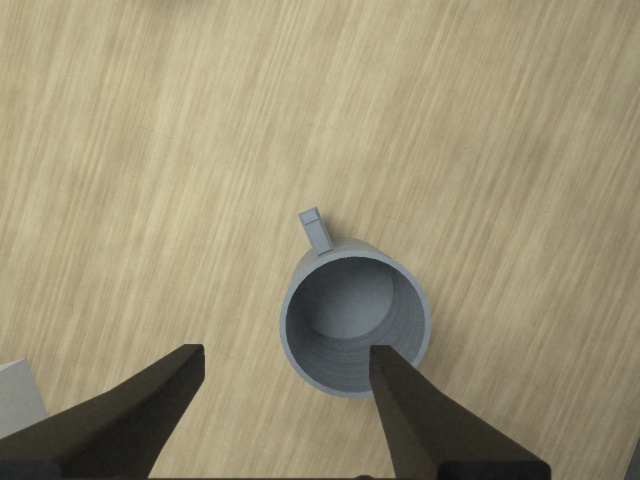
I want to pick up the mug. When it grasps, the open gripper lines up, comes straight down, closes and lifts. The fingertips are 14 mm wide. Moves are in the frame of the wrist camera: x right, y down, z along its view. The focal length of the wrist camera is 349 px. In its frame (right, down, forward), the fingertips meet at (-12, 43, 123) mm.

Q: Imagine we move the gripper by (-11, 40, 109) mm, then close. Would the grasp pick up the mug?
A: No.

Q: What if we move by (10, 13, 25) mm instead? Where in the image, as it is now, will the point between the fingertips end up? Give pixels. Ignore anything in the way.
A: (315, 372)

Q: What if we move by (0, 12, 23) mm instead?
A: (292, 371)

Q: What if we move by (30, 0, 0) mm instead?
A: (373, 362)

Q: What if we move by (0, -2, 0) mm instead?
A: (287, 355)
